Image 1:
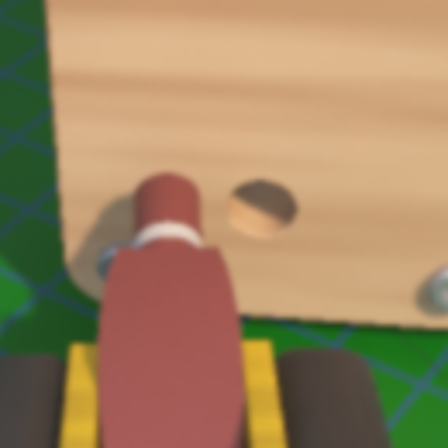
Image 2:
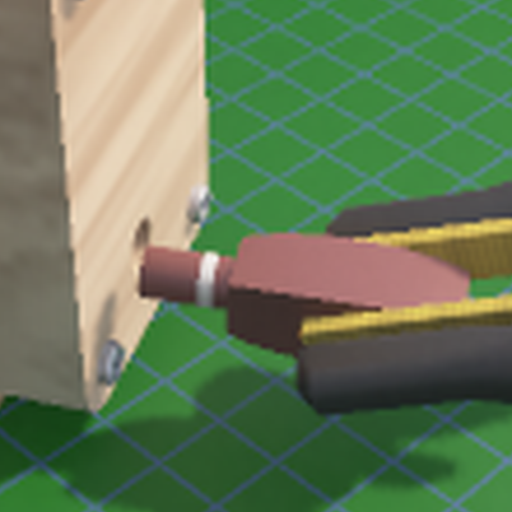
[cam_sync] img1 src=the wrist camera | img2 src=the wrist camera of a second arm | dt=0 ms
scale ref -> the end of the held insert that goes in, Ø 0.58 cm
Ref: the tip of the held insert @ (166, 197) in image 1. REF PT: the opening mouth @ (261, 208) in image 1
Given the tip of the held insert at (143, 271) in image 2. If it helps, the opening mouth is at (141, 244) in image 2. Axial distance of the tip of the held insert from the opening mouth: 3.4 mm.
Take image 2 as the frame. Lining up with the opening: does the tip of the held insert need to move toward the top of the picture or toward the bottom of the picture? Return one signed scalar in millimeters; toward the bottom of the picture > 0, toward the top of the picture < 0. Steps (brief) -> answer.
Tip at (143, 271), opening at (141, 244)
Gap along the axis ≈ 3.4 mm
Pushed straight in, it lands at (114, 265)
Its miss has a component of 25.8 px toward the bottom of the picture
Scale that way ≈ 9.07 px/mm
Offset = 25.8 / 9.07 = 2.8 mm
=> -2.8
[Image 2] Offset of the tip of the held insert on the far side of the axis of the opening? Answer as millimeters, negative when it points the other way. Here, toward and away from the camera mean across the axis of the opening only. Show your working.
Image 2: tip at (143, 271), opening at (141, 244)
Image 1: tip at (166, 197), opening at (261, 208)
Let g be the gap along the axis, d the offset away from image 2's camera, and s the offset downward in image 2
s ≈ 2.8 mm
In image 2 it looks 0.8 mm out along the axis: 0.96 g + 0.3 d = 0.8
In image 1 it looks -8.1 mm across the axis (right is positive): 0.78 d - 0.62 s = -8.1
Solving: g = 3.4 mm, d = -8.2 mm
=> -8.2
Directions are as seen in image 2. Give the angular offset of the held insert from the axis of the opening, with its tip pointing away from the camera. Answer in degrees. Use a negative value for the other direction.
-8
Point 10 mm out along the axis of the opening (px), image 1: (253, 283)
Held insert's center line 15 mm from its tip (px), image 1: (169, 325)
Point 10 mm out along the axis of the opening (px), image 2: (225, 260)
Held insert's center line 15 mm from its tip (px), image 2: (281, 292)
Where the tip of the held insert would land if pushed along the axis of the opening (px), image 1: (171, 172)
